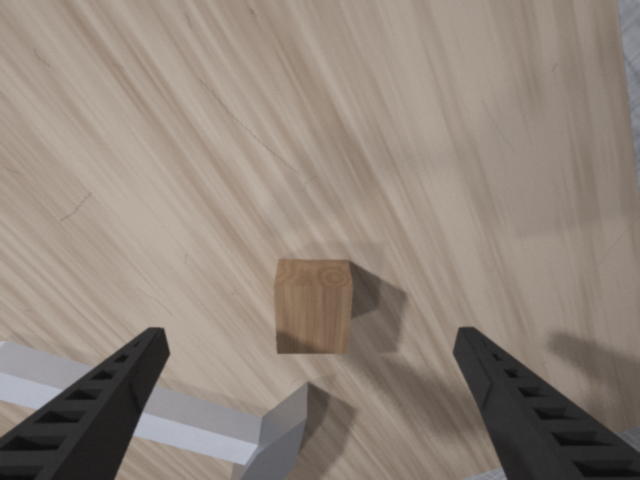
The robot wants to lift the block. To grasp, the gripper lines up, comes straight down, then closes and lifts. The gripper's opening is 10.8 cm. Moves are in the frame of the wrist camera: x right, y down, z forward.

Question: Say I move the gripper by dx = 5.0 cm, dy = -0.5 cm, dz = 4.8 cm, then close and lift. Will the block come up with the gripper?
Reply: No

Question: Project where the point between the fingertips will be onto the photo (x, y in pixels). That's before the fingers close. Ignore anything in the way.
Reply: (411, 303)

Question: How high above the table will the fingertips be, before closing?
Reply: 1.0 cm
